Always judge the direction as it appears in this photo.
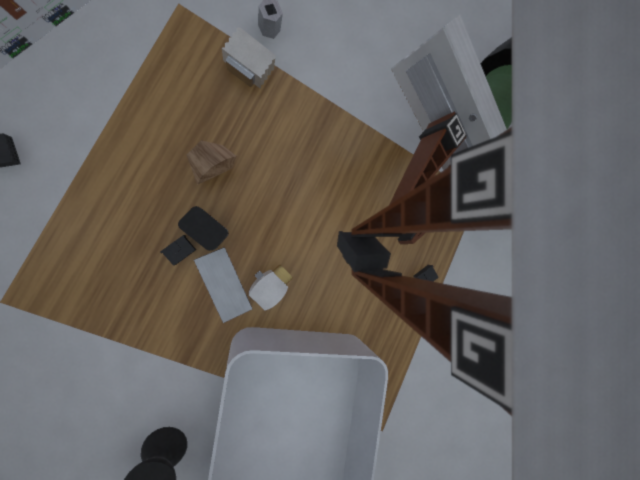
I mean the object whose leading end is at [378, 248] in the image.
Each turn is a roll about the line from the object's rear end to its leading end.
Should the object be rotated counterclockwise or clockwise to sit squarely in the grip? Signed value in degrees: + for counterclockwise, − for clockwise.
28
